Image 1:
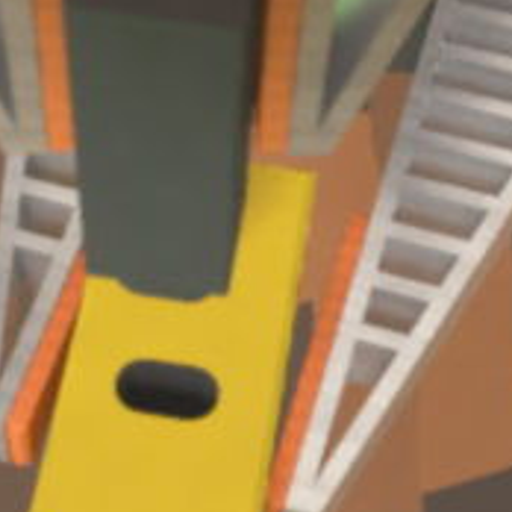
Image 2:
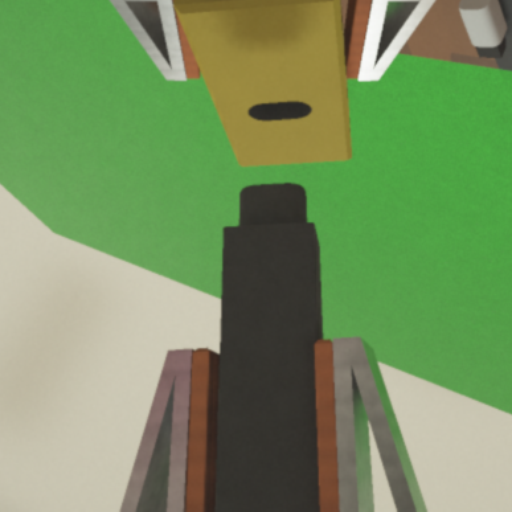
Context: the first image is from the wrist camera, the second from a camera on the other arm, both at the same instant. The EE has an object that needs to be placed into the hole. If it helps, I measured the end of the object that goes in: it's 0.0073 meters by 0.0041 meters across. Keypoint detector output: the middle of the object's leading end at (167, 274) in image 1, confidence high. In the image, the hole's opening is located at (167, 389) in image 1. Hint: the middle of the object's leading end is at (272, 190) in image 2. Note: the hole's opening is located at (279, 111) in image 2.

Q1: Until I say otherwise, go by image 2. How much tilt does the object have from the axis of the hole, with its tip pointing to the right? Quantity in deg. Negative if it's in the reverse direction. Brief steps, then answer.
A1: Tip at (272, 190)
30 mm back along its center line: (274, 504)
If it were straight, that would be at (275, 504)
The difference has a component of 0.6 px to the left
At about 11.27 px/mm, that's 0.6 / 11.27 = 0.1 mm
Its rear end leans asin(0.1 / 30) = 0° that way
Answer: 0

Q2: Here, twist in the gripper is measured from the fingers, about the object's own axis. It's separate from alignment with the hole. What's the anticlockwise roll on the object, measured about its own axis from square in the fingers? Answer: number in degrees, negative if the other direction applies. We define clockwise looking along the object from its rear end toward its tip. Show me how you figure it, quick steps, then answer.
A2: Across its tip, its midline runs from (240, 192) to (305, 188)
Square in the fingers, that would run from (241, 194) to (304, 186)
So it's rolled about 10° clockwise
Answer: -10

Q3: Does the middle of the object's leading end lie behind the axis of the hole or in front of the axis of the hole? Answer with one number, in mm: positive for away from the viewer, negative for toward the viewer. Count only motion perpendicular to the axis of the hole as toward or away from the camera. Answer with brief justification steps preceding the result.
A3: Image 2: tip at (272, 190), hole at (279, 111)
Image 1: tip at (167, 274), hole at (167, 389)
Let g be the gap along the axis, d the offset away from image 2's camera, and s the offset to the right in image 2
s ≈ -0.9 mm
In image 2 it looks 8.6 mm out along the axis: 0.88 g + 0.48 d = 8.6
In image 1 it looks 7.7 mm out along the axis: 0.44 g - 0.86 d - 0.26 s = 7.7
Solving: g = 11.3 mm, d = -2.9 mm
Answer: -2.9
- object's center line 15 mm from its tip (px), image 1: (166, 146)
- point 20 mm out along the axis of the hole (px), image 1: (167, 244)
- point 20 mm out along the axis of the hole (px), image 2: (282, 276)
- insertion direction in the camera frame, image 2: [-0.01, -0.88, 0.48]
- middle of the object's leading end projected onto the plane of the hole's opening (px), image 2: (272, 99)
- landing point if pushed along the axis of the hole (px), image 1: (166, 353)
